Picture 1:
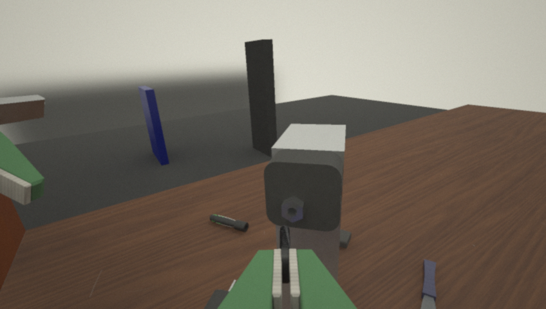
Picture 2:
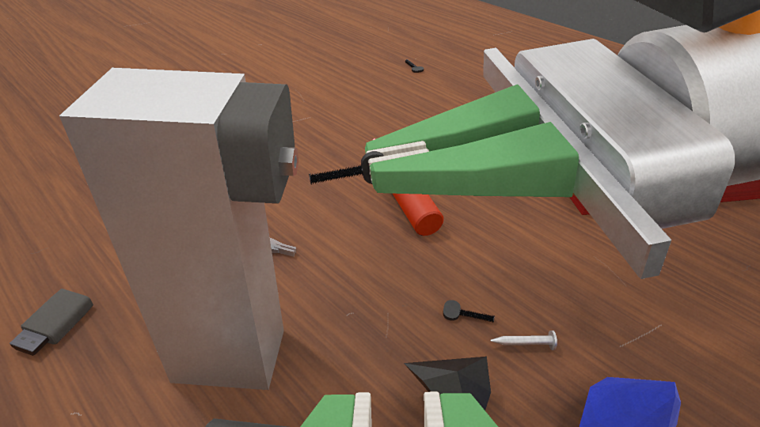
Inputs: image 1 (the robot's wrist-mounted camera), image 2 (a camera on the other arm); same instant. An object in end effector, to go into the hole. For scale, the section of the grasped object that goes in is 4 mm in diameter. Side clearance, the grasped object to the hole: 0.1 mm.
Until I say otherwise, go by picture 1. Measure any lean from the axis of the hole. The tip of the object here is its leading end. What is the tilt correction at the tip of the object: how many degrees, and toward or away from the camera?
10.7° toward the camera

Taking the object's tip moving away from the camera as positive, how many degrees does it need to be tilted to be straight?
-10.7°

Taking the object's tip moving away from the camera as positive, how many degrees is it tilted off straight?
10.7°

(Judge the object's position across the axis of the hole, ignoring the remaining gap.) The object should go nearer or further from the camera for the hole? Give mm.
Nearer, 6 mm.

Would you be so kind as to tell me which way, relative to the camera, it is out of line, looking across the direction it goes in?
Away from the camera

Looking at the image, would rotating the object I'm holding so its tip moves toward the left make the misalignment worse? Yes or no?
Yes
